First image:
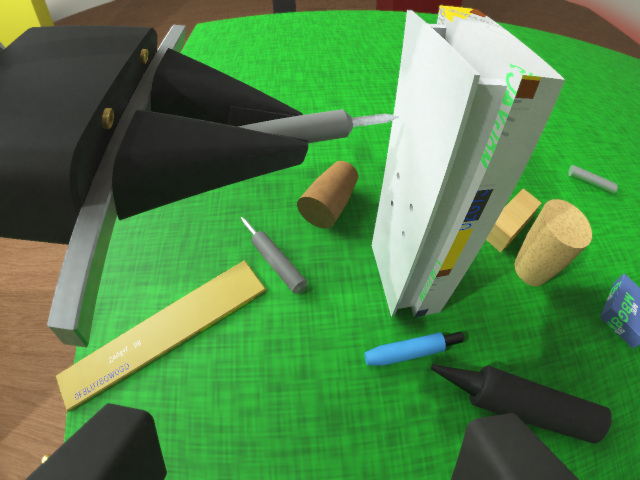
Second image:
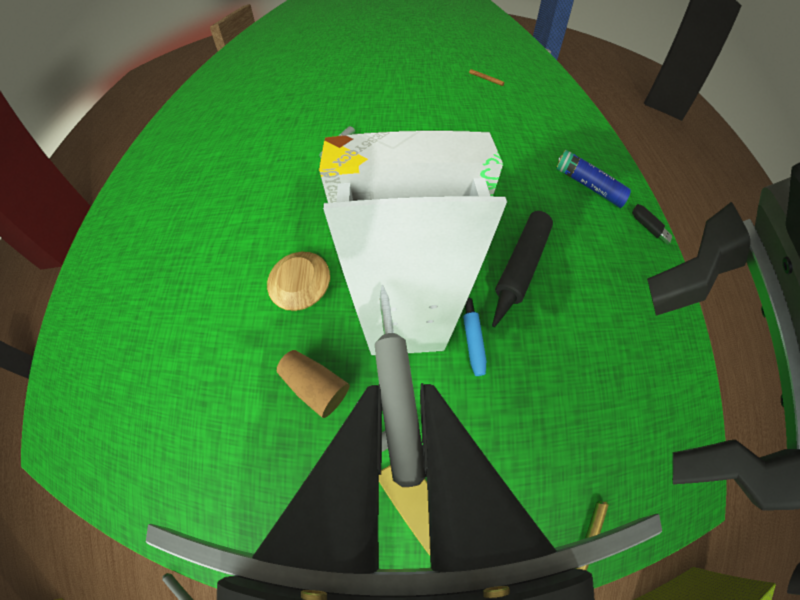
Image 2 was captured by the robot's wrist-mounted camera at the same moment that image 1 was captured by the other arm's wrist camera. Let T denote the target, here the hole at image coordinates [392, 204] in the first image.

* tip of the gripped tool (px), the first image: (398, 116)
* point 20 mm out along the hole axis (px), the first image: (343, 210)
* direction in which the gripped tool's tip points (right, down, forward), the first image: [0.97, -0.20, 0.11]
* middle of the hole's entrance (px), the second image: (393, 323)
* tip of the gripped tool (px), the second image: (382, 284)
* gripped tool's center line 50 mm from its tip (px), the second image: (406, 458)
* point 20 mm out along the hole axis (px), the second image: (396, 370)
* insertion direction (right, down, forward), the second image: [-0.06, -0.90, 0.42]
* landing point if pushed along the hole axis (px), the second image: (382, 277)
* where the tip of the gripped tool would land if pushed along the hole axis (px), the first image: (406, 116)

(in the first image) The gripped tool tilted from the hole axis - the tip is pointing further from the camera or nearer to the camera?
further

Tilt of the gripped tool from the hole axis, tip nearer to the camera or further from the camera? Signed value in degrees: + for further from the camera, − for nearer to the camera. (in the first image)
3

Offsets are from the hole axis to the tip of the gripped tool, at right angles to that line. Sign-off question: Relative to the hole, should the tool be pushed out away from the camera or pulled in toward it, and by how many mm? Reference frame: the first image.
Out away from the camera, 26.4 mm

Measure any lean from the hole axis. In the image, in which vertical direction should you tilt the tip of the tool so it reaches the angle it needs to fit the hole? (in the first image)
Down

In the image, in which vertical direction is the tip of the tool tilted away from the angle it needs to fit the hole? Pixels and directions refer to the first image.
Up

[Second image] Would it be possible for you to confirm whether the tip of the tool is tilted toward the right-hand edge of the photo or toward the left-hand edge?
It is tilted toward the left-hand edge.

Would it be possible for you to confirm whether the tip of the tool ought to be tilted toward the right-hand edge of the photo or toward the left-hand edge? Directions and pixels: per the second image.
It ought to be tilted toward the right-hand edge.

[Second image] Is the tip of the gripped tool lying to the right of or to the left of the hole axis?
left

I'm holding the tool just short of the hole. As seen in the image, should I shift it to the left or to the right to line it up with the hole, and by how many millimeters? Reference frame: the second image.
To the right, 3.2 mm
